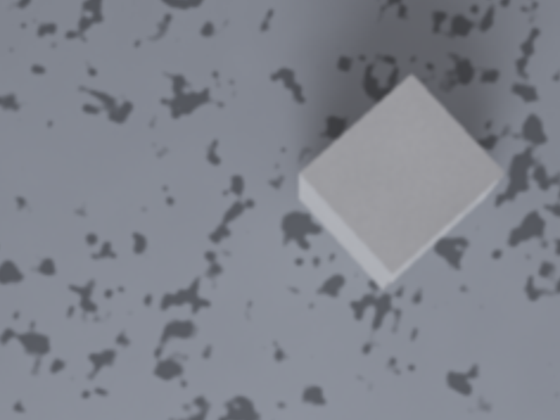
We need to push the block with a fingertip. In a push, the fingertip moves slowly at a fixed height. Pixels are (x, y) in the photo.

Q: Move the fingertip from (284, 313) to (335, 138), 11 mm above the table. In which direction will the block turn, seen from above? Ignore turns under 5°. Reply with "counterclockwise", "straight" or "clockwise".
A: clockwise
